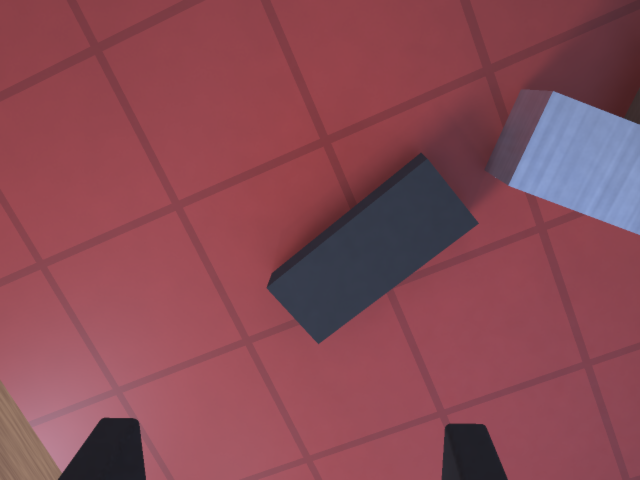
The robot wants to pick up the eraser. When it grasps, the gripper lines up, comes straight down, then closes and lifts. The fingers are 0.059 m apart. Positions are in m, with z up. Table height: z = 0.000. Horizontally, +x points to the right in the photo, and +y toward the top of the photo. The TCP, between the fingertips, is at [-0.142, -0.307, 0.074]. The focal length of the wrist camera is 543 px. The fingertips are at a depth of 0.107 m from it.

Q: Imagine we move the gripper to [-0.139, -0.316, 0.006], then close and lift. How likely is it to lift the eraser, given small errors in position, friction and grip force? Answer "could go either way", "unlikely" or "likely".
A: unlikely

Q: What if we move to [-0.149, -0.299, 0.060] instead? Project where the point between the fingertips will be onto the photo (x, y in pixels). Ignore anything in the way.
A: [266, 383]

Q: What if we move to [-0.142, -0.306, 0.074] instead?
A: [289, 450]

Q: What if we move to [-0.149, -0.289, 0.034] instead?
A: [278, 295]
